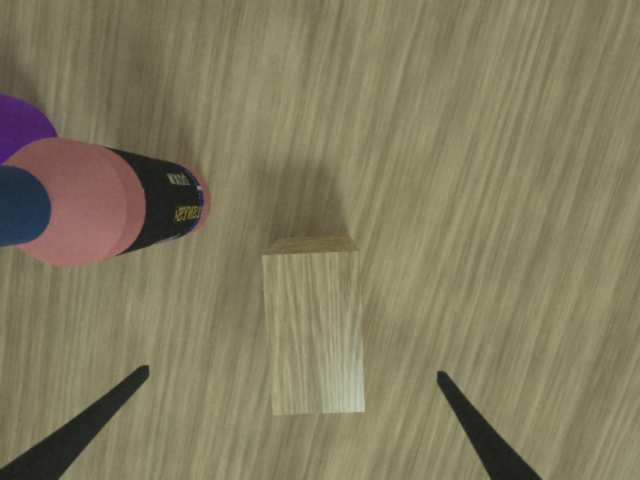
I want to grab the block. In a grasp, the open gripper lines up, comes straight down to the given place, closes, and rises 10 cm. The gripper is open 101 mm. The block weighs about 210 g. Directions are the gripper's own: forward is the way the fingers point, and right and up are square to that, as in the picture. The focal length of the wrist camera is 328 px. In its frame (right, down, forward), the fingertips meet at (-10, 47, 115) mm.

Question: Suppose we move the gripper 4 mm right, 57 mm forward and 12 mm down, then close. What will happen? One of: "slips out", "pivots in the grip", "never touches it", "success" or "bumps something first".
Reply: never touches it

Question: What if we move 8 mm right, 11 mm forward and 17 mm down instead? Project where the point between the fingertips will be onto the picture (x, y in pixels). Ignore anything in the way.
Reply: (316, 398)

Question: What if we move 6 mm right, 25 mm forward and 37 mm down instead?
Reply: (310, 422)

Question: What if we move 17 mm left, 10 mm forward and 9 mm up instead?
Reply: (250, 336)

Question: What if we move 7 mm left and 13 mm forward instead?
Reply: (277, 354)
